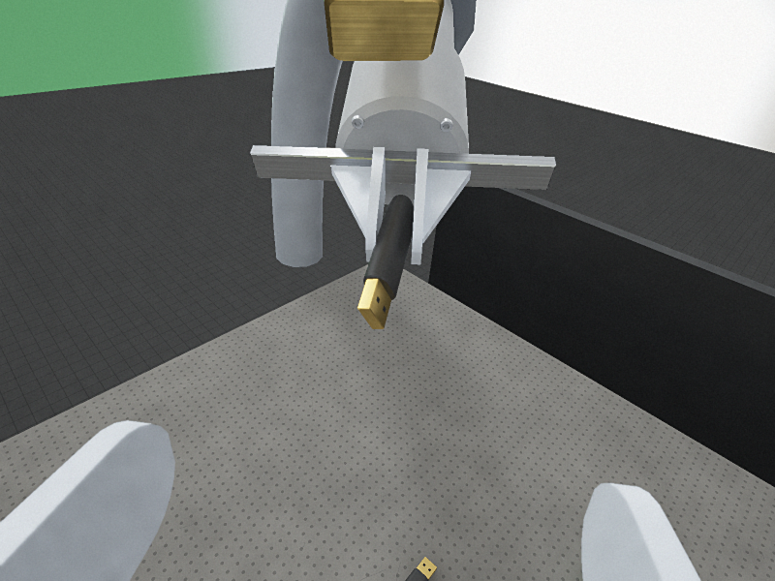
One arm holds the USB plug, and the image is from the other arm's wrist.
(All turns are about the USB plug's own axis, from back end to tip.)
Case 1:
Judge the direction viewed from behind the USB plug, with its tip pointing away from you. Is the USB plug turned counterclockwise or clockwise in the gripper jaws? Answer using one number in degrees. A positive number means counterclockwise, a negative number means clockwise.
-22
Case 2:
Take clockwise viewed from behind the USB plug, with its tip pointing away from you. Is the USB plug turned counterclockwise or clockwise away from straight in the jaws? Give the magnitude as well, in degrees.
22° clockwise
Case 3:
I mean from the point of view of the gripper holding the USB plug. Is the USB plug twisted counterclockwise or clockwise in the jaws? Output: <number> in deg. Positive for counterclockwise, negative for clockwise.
-22
